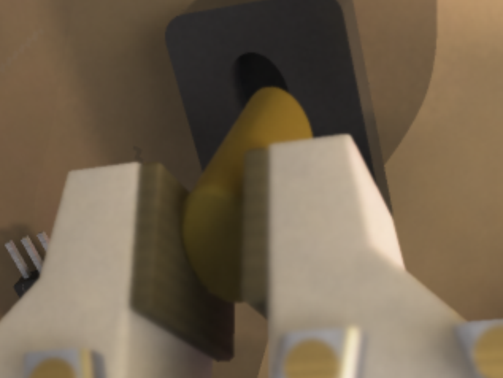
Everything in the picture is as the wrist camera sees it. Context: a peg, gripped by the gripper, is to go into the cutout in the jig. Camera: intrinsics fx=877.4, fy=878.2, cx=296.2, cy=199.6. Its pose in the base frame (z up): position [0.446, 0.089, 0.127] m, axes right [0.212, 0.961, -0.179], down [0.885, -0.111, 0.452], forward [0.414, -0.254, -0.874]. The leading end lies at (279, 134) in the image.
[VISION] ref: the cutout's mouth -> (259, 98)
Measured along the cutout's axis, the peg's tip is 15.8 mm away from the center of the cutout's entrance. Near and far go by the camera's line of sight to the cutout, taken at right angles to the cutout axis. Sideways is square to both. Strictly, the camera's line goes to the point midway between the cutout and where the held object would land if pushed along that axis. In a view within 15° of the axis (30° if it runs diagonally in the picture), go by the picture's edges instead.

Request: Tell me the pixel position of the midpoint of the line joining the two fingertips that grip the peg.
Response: (240, 197)

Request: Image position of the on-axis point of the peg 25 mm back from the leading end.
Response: (232, 228)

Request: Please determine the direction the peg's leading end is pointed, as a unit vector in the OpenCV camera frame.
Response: [0.18, -0.45, 0.87]

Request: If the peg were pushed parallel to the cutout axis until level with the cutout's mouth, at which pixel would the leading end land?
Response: (301, 92)

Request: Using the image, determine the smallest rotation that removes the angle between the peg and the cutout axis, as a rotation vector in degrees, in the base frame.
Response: [0, 0, 0]

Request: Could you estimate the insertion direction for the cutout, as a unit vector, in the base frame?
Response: [0.00, 0.00, -1.00]

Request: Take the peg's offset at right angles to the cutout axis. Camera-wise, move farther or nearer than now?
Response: Farther

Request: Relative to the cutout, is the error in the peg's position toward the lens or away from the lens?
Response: Toward the lens

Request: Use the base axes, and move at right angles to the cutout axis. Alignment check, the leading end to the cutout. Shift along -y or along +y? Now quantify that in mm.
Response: -y, 6 mm

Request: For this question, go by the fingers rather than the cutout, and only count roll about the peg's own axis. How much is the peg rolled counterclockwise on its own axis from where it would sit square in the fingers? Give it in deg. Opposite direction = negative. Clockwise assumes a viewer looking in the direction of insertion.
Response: 0.0
